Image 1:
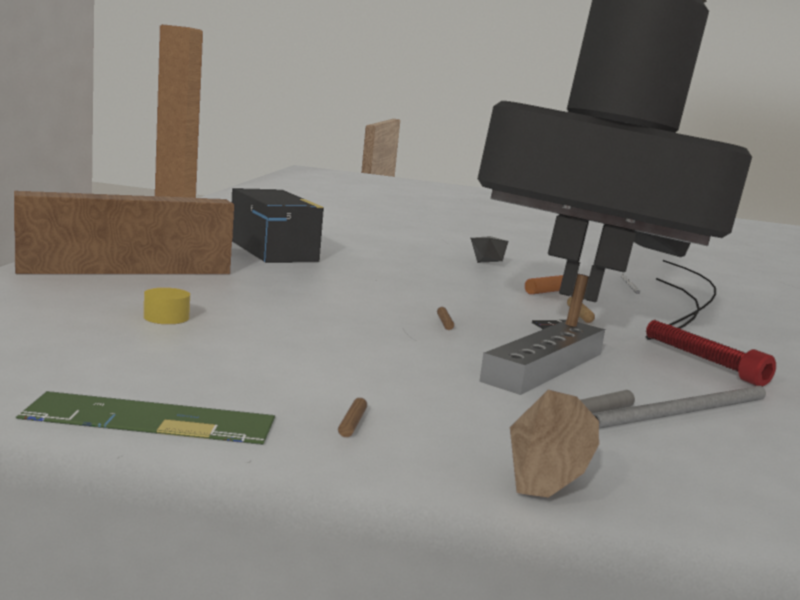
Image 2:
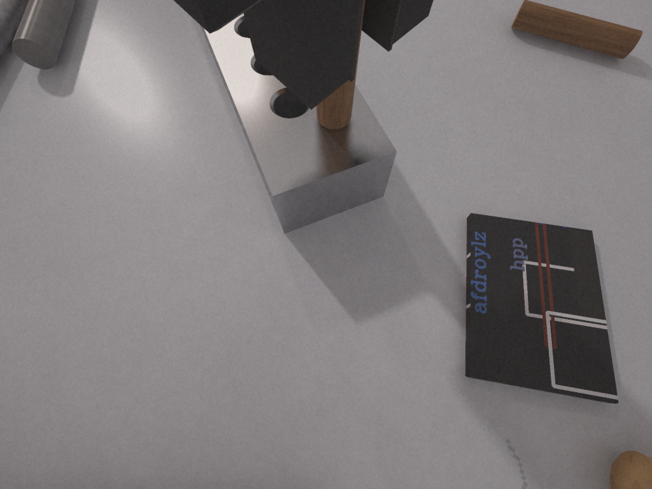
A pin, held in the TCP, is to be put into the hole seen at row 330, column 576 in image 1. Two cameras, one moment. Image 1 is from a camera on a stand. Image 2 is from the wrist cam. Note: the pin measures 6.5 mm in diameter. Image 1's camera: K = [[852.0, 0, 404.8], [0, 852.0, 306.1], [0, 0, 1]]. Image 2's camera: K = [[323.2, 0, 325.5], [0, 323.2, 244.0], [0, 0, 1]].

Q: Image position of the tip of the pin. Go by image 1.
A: [571, 324]
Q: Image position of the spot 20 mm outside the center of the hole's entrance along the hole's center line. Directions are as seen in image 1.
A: [582, 296]
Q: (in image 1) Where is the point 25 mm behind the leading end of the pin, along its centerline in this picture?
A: [581, 282]
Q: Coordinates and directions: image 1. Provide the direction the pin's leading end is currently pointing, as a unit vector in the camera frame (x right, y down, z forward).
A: [-0.20, 0.96, 0.18]
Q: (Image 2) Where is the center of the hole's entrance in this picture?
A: [290, 102]
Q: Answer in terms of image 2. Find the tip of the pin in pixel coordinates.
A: [333, 114]
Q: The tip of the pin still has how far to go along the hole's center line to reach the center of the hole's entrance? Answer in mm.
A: 0.5 mm
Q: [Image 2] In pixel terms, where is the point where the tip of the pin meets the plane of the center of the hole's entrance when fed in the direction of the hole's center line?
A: [333, 116]
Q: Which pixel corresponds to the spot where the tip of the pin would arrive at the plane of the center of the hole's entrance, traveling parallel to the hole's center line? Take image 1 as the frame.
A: [570, 325]
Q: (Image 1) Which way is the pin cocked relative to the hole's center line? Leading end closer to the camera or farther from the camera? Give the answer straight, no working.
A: closer
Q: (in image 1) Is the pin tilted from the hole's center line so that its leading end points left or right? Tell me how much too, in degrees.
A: left, 4 deg
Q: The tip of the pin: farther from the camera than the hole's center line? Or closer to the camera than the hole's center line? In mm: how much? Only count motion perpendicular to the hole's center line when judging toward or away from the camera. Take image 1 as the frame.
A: farther, 8.3 mm
